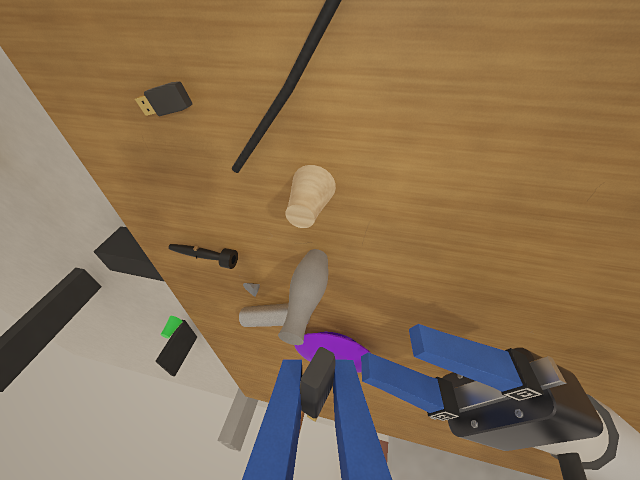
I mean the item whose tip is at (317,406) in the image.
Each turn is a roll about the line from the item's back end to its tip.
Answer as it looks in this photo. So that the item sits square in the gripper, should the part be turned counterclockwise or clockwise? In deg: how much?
Counterclockwise, 28.4°
